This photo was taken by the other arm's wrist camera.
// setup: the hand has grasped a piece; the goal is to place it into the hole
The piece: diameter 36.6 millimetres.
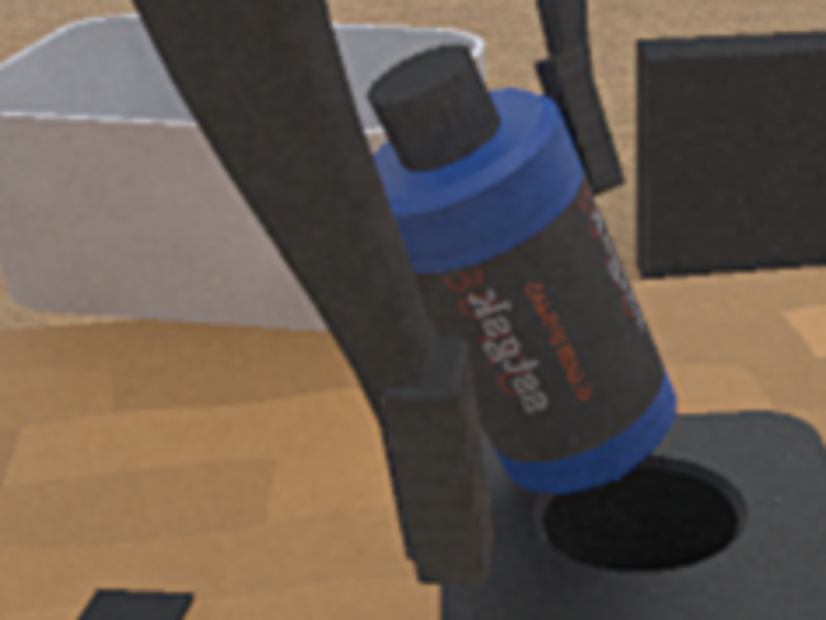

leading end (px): (592, 436)
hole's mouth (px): (640, 510)
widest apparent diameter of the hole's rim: 196 px
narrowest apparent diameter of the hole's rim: 107 px
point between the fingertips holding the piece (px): (491, 236)
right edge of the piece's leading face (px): (671, 412)
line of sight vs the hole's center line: 57°
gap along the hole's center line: 8 mm
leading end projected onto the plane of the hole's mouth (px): (593, 473)

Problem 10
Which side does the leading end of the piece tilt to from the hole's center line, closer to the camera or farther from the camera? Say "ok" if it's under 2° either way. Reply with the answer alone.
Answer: farther

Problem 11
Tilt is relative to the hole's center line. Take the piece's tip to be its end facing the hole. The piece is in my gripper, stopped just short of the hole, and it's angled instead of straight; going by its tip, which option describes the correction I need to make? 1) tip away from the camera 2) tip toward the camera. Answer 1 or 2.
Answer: 2

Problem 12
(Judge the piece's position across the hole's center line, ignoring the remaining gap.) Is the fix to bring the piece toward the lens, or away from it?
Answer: Toward the lens, 14 mm.
